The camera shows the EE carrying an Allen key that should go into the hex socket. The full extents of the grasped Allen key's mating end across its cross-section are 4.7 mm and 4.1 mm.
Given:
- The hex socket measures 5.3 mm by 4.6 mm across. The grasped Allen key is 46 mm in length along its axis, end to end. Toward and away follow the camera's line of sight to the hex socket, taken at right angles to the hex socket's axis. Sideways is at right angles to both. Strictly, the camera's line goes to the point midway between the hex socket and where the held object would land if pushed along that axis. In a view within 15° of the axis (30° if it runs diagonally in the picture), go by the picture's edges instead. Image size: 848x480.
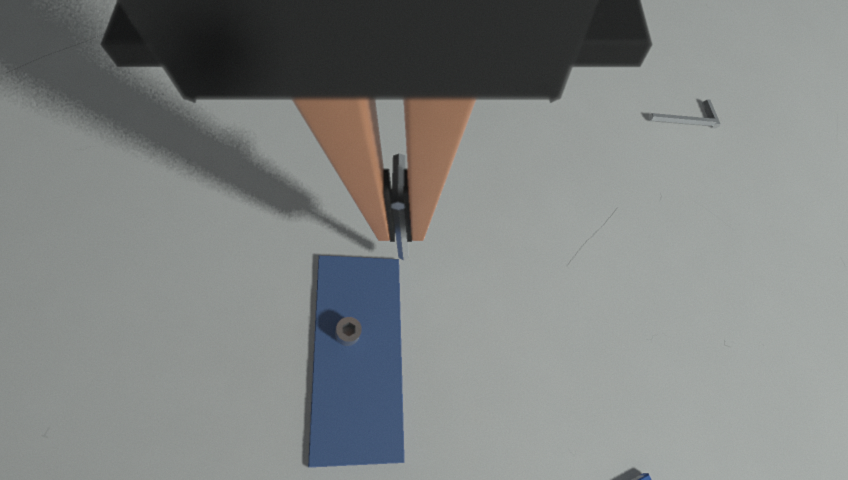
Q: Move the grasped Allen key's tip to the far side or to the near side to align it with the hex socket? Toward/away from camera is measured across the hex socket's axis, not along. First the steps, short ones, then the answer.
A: Leading end at (403, 255), hex socket at (349, 329)
Gap along the axis ≈ 2.0 mm
Pushed straight in, it lands at (402, 257)
Its miss has a component of 87.1 px to the far side
Scale that way ≈ 2.51 px/mm
Offset = 87.1 / 2.51 = 34.7 mm
Final answer: near side
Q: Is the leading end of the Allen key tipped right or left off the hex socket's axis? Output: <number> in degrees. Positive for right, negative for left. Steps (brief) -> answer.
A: Leading end at (403, 255)
30 mm back along its center line: (400, 220)
If it were straight, that would be at (421, 220)
The difference has a component of 19.0 px left
At about 3.0 px/mm, that's 19.0 / 3.0 = 6.3 mm
Its back end leans asin(6.3 / 30) = 12° that way, so its leading end points right
Final answer: 12
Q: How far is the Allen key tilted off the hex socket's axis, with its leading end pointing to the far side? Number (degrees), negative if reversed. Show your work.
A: Leading end at (403, 255)
30 mm back along its center line: (400, 220)
If it were straight, that would be at (421, 220)
The difference has a component of 7.3 px to the near side
At about 2.59 px/mm, that's 7.3 / 2.59 = 2.8 mm
Its back end leans asin(2.8 / 30) = 5° that way, so its leading end points to the far side
Final answer: 5
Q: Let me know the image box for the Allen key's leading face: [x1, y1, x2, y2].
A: [398, 250, 408, 260]
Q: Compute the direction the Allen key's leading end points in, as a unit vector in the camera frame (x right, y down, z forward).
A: [0.00, 0.42, 0.91]
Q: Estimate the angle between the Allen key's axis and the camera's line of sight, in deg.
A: 23
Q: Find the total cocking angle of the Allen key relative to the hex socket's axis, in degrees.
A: 13
